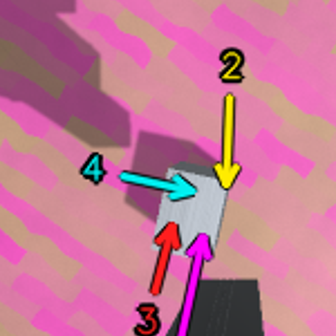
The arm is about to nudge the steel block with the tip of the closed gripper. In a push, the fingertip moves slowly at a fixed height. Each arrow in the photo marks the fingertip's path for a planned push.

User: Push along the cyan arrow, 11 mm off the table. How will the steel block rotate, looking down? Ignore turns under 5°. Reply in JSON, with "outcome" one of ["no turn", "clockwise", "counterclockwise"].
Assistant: {"outcome": "clockwise"}
